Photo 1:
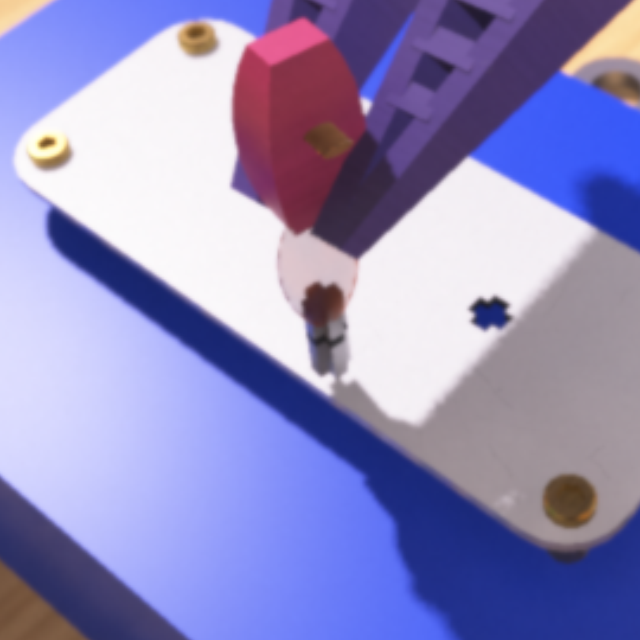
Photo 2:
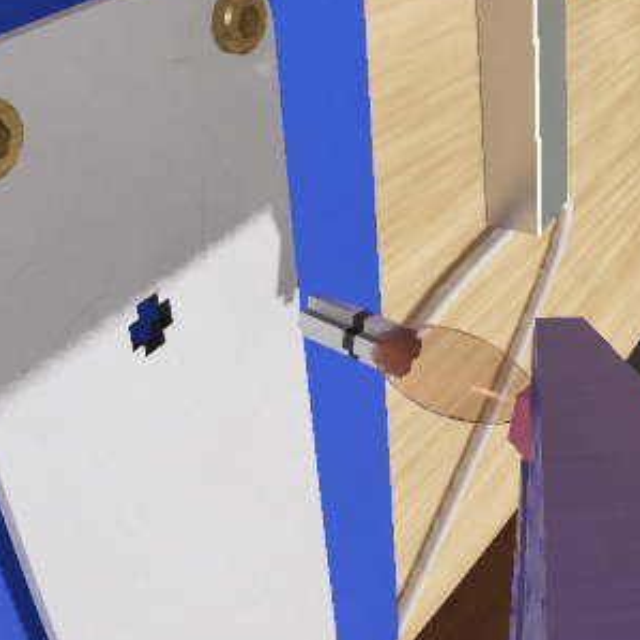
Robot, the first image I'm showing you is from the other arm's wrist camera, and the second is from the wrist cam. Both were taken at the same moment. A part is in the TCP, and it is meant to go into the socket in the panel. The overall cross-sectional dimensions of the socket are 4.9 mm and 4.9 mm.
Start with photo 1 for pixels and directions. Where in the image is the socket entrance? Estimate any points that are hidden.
(490, 313)
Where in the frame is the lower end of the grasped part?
(331, 365)
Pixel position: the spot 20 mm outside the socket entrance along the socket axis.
(488, 201)
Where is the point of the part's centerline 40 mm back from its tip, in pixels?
(293, 86)
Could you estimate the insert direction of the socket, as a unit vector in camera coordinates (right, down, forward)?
[0.04, 0.69, 0.72]
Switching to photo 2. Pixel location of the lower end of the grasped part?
(311, 313)
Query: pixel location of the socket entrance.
(151, 324)
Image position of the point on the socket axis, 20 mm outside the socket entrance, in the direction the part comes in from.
(354, 396)
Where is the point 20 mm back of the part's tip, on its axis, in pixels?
(490, 388)
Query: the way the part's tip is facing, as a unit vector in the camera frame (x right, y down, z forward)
[-0.81, -0.25, 0.52]
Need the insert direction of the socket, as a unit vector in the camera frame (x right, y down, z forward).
[-0.85, -0.17, 0.49]
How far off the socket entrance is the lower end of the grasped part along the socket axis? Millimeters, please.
2.9 mm
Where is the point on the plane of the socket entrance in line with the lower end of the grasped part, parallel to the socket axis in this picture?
(287, 306)
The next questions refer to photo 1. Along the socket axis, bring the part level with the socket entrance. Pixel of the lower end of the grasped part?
(334, 379)
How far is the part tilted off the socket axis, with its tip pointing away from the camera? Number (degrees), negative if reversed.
-5
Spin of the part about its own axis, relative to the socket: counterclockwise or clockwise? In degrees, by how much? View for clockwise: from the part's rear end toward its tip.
Clockwise, 13 degrees
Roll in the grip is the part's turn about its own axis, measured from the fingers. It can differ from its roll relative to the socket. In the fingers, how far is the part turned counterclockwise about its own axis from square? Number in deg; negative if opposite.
-14
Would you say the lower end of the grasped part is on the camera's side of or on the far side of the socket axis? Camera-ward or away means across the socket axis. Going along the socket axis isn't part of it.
Camera's side
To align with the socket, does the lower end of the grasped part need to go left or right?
Right
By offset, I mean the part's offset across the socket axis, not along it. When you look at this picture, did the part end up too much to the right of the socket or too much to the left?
left
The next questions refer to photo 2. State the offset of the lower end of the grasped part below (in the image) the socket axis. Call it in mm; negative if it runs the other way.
-5.5
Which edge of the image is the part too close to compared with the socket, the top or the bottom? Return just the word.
top
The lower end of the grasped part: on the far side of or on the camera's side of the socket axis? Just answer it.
Far side
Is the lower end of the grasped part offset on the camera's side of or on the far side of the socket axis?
Far side
